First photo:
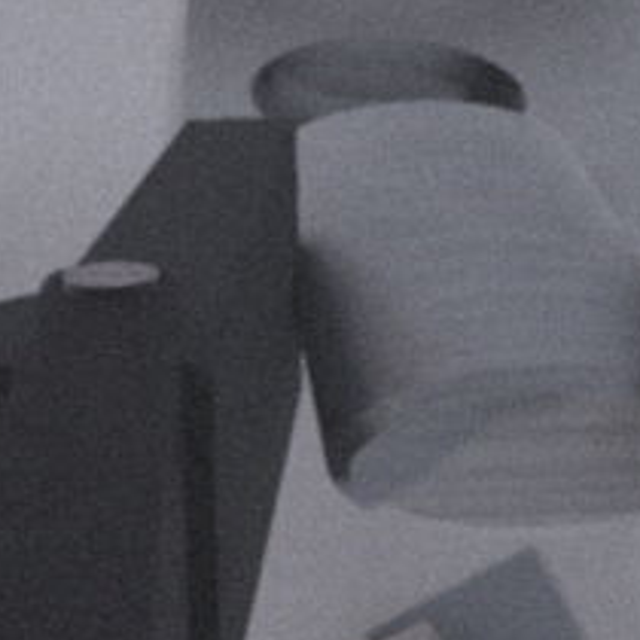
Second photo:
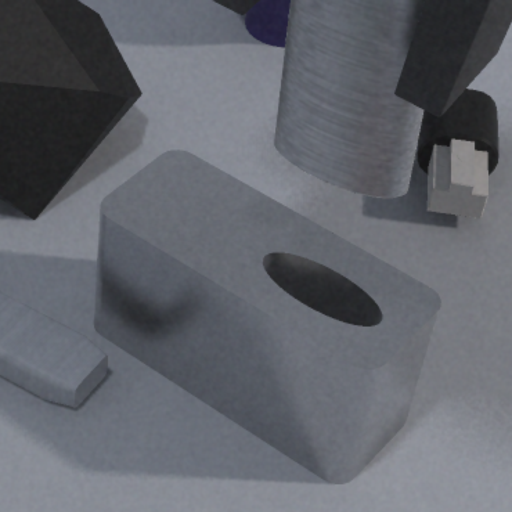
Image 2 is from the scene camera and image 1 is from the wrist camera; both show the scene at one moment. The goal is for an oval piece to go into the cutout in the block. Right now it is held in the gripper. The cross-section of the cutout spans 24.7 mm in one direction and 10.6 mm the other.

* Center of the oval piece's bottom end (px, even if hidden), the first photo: (418,160)
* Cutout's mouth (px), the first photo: (389,96)
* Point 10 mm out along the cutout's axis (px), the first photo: (394,121)
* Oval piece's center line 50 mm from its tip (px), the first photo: (511,379)
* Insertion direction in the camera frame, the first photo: [-0.08, -0.19, 0.98]
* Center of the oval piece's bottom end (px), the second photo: (338,170)
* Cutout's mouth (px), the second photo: (321,288)
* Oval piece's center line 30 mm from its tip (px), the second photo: (363,11)
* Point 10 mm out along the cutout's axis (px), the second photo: (330,247)
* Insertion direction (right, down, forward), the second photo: [-0.03, 0.68, 0.73]
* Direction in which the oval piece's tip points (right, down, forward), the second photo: [-0.01, 0.72, 0.69]
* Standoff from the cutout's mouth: 27.3 mm
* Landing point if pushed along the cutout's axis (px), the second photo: (314,288)
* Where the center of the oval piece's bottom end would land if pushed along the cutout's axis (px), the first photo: (400,87)
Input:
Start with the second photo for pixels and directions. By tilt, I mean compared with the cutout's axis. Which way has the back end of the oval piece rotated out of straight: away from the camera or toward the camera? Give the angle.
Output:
Away from the camera, 3°
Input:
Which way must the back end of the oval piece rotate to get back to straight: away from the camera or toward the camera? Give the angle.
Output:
Toward the camera, 3°
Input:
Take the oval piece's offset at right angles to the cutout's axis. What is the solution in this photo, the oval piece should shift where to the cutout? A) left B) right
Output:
B
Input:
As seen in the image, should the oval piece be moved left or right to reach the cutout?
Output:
Right
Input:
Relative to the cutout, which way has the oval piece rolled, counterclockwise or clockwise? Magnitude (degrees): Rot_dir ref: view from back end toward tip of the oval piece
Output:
Counterclockwise, 4°
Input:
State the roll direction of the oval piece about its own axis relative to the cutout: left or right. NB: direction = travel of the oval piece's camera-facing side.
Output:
Right
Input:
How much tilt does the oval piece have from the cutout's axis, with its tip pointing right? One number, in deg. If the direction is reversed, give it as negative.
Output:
2
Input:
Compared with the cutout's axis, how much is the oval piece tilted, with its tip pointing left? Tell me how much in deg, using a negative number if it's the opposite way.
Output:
-2
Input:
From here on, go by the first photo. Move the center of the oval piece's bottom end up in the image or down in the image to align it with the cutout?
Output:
Down
